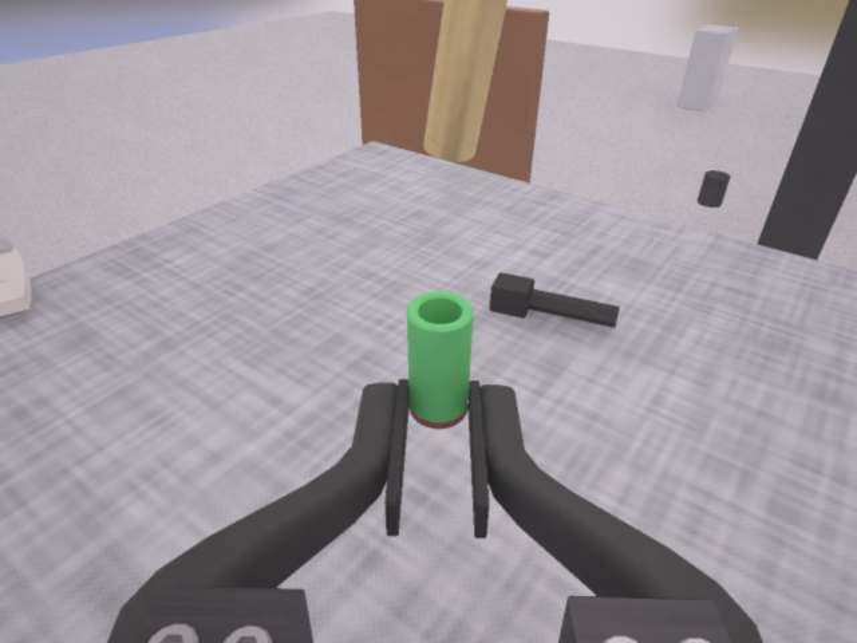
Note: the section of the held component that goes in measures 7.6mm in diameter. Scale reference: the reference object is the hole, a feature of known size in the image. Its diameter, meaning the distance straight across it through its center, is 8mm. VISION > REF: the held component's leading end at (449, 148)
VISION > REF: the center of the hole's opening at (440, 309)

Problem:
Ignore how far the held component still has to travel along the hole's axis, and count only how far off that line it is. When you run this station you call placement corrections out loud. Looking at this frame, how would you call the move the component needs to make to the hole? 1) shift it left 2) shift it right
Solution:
1
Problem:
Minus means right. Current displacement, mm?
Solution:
-1.0 mm
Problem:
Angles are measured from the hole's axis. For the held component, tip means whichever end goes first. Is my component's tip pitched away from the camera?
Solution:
Yes.
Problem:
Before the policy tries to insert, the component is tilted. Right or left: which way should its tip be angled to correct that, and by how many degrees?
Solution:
Right, 8 degrees
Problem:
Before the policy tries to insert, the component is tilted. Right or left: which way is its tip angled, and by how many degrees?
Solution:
Left, 8 degrees
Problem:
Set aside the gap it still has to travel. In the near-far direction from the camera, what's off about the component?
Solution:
It's too near the camera.
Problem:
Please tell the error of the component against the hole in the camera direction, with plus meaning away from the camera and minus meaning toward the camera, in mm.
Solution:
-1.0 mm
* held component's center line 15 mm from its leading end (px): (468, 41)
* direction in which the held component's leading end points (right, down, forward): [-0.14, 0.71, 0.69]
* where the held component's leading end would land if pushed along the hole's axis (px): (445, 312)
